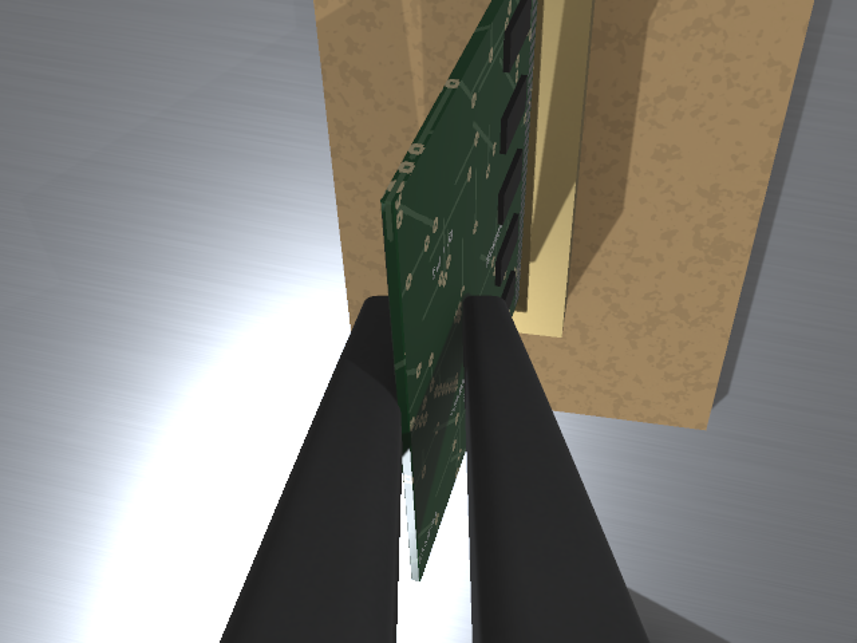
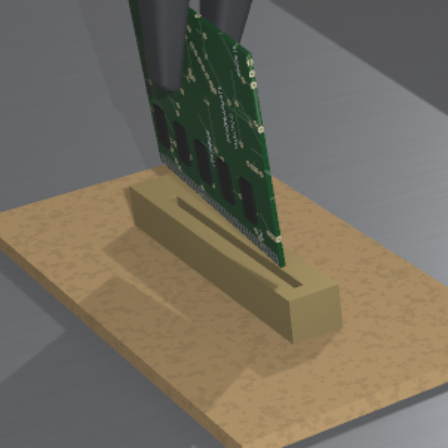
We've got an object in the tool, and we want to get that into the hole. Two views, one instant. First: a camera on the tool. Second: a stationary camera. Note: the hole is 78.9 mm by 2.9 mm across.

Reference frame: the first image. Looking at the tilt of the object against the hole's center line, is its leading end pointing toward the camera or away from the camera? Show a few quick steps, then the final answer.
If it were straight, the object would be seen about 30° from end-on
It's seen about 36° from end-on
Its tail end leans 36 - 30 = 6° away from the camera, so its leading end points toward the camera
Answer: Toward
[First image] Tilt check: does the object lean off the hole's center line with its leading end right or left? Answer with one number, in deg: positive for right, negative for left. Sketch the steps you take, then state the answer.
Leading end at (524, 144)
50 mm back along its center line: (446, 335)
If it were straight, that would be at (479, 318)
The difference has a component of 28.5 px left
At about 6.97 px/mm, that's 28.5 / 6.97 = 4.1 mm
Its tail end leans asin(4.1 / 50) = 5° that way, so its leading end points right
Answer: 5
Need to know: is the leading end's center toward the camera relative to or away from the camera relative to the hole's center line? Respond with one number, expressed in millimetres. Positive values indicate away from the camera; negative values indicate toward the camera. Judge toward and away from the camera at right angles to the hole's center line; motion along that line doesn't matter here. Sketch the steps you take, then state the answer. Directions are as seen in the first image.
The first image: leading end at (524, 144), hole at (527, 153)
The second image: leading end at (220, 211), hole at (232, 239)
Let g be the gap along the axis, d the offset away from the first image's camera, and s the offset to the right in the first image
s ≈ -1.0 mm
In the first image it looks -1.6 mm out along the axis: 0.5 g + 0.86 d = -1.6
In the second image it looks 8.7 mm out along the axis: 0.9 g - 0.42 d + 0.12 s = 8.7
Solving: g = 7.0 mm, d = -5.9 mm
Answer: -5.9
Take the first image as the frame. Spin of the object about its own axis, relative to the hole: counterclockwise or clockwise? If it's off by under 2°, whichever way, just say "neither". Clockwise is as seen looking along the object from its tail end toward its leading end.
neither
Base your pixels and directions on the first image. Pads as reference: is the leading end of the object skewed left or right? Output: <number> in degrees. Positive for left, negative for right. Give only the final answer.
-17
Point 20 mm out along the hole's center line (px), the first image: (513, 210)
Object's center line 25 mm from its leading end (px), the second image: (207, 140)
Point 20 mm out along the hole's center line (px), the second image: (225, 179)
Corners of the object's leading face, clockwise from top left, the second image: (163, 163), (168, 162), (282, 263), (278, 265)
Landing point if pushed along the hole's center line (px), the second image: (223, 232)
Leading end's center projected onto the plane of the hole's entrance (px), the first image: (529, 125)
